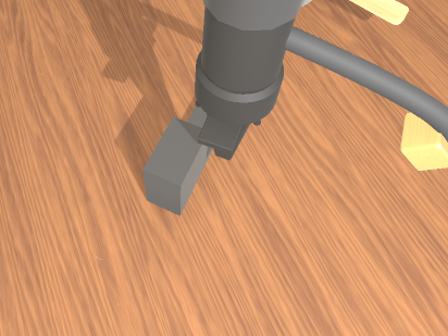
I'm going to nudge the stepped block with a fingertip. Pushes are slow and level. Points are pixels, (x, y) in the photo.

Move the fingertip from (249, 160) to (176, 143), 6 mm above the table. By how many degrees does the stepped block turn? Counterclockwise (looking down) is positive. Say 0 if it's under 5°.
37
